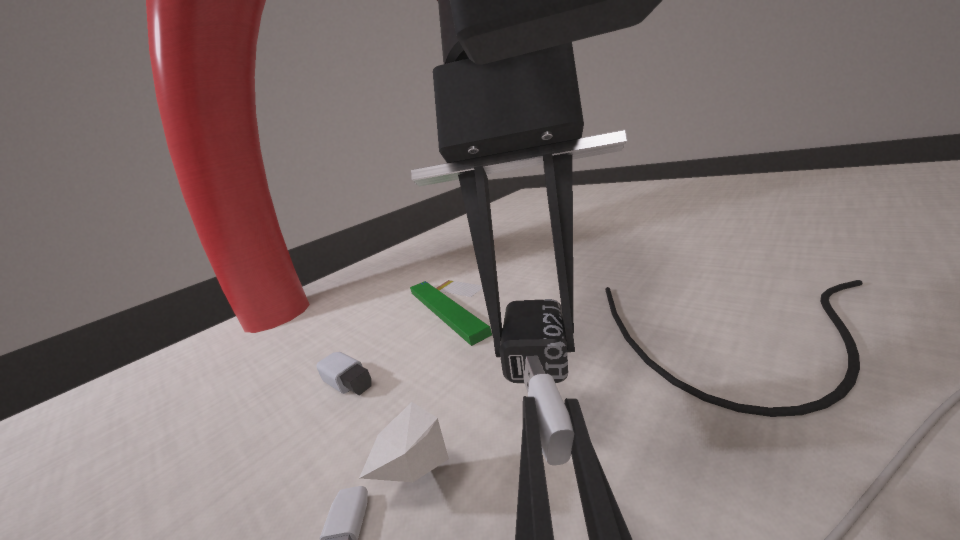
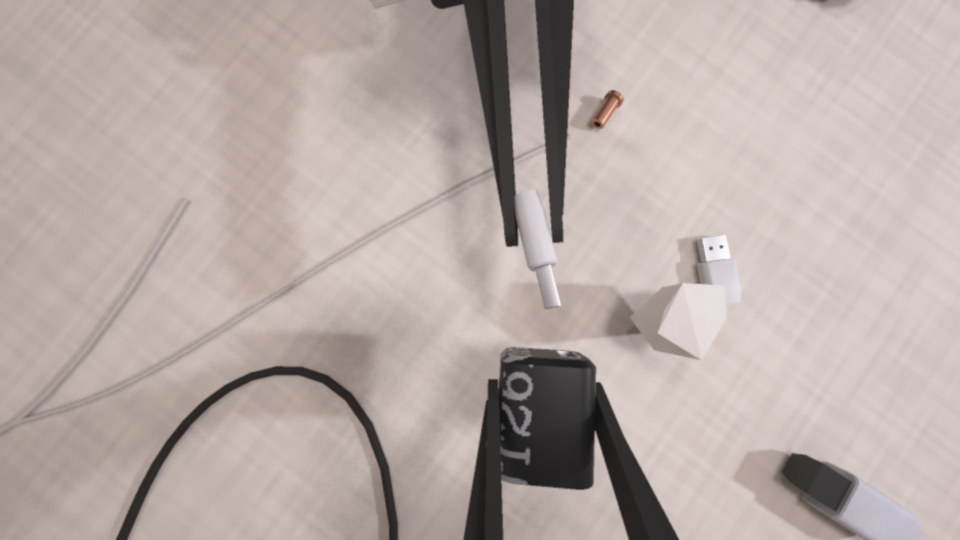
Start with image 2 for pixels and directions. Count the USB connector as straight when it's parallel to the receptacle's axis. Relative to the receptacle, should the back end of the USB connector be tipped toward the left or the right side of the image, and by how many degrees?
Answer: Toward the right side, 15 degrees
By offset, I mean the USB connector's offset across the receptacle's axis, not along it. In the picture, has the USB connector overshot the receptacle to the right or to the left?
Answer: It has overshot to the left.
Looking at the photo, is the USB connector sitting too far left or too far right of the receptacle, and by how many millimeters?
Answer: Too far left, 4.8 mm
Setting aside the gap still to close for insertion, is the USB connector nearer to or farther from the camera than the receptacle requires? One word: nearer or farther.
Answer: nearer
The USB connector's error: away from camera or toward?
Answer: Toward the camera.
